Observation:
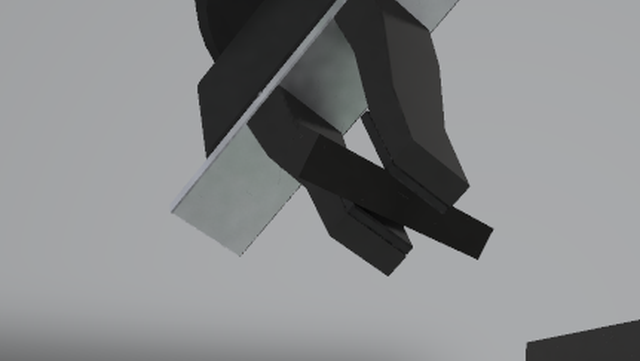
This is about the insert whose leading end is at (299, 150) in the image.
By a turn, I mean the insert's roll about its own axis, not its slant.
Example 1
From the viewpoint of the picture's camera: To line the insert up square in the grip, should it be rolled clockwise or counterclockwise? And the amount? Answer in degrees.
18 degrees clockwise
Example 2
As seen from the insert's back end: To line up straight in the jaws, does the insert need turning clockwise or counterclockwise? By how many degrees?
18 degrees counterclockwise
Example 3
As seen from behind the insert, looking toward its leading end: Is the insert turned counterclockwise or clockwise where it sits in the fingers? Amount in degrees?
18 degrees clockwise
